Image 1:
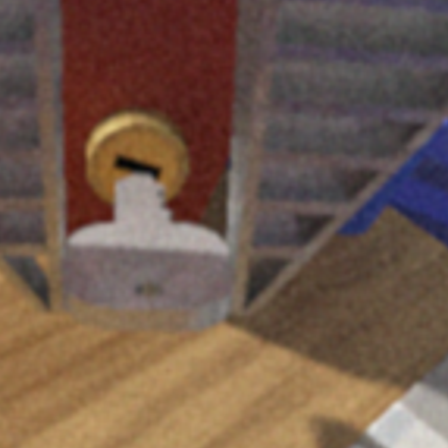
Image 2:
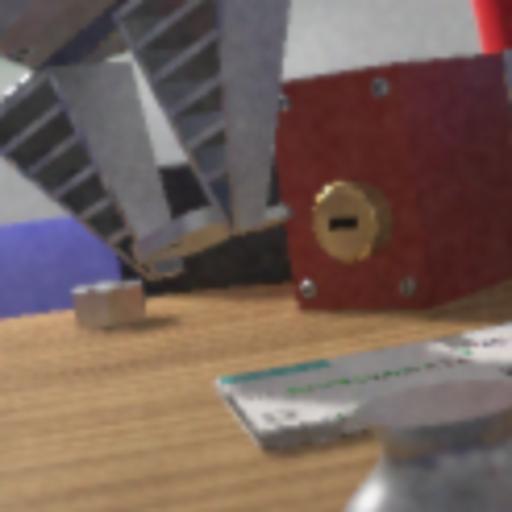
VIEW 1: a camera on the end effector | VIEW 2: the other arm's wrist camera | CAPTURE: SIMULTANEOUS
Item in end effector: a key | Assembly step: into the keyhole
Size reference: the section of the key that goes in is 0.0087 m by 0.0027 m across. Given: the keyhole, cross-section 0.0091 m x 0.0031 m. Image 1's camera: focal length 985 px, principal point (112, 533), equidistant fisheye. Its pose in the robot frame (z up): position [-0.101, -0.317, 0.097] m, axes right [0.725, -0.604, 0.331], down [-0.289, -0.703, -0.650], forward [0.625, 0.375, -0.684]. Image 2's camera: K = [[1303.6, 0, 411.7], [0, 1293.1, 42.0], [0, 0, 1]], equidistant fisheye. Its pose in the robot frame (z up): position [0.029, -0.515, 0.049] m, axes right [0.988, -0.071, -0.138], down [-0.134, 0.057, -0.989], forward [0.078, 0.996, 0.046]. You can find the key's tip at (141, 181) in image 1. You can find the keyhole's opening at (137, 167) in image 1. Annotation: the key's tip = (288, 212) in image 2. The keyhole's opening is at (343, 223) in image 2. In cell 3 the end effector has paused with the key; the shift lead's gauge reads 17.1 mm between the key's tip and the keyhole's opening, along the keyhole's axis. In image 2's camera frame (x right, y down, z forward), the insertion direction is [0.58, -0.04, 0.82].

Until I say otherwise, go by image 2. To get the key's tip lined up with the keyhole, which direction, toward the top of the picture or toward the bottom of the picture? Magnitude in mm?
5.4 mm down
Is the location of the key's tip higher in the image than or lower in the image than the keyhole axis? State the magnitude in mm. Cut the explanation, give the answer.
5.4 mm higher
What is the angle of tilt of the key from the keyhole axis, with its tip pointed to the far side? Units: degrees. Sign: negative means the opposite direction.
0
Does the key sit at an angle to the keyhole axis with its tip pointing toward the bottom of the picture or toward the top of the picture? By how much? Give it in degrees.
0°
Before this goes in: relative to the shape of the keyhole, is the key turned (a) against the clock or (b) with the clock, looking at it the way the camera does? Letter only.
a
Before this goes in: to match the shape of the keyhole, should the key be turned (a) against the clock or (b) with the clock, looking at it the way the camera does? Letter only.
b
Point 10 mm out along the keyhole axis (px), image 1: (138, 191)
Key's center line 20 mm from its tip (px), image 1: (145, 239)
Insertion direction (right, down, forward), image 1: [0.00, -0.73, 0.69]
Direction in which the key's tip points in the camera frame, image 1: [0.00, -0.72, 0.69]
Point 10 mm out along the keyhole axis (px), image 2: (316, 229)
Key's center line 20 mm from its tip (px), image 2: (227, 225)
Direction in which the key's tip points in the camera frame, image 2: [0.58, -0.04, 0.81]
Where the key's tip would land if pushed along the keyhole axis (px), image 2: (335, 202)
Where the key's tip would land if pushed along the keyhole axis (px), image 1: (139, 141)
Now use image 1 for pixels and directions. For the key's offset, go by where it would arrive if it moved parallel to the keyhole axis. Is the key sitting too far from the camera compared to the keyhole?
No
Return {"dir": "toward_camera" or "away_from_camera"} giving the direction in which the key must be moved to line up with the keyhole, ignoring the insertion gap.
{"dir": "away_from_camera"}
